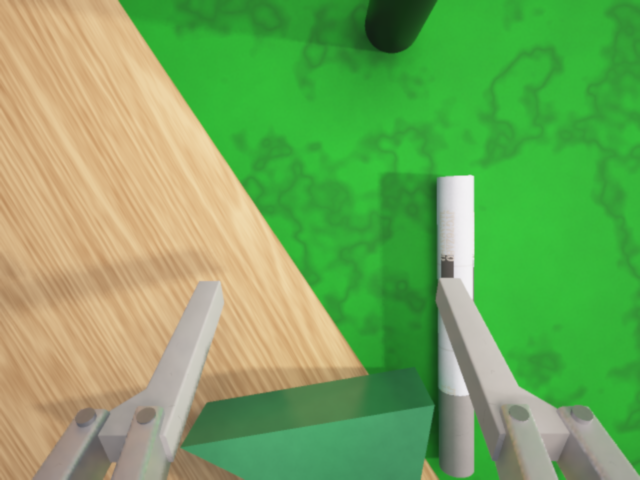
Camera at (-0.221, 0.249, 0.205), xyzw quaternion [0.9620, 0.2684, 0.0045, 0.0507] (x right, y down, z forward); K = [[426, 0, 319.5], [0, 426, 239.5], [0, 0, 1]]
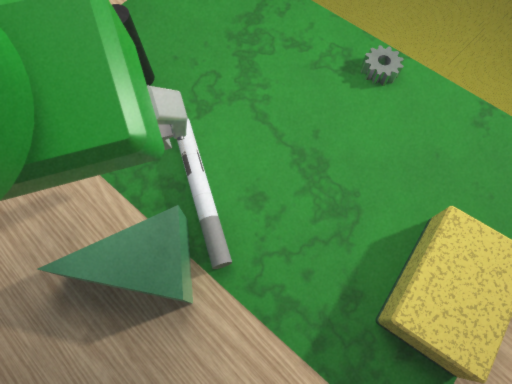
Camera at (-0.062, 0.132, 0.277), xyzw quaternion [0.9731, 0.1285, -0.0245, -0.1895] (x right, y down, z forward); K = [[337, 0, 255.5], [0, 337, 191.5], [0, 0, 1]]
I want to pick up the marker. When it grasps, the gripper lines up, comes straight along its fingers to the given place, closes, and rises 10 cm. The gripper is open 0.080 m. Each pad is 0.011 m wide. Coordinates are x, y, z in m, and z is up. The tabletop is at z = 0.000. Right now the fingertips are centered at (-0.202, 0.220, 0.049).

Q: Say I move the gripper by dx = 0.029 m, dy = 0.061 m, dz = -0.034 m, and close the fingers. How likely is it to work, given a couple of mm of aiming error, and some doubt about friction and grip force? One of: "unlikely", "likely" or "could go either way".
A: could go either way

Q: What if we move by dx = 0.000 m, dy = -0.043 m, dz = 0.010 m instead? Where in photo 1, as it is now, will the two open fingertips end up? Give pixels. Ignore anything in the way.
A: (156, 399) and (378, 398)

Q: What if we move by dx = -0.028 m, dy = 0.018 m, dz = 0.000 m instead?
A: (180, 212) and (398, 209)

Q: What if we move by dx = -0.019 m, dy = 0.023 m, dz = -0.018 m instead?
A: (219, 211) and (416, 208)

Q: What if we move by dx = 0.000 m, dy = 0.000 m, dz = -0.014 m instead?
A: (231, 284) and (428, 282)

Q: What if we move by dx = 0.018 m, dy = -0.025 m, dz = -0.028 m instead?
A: (245, 345) and (424, 344)
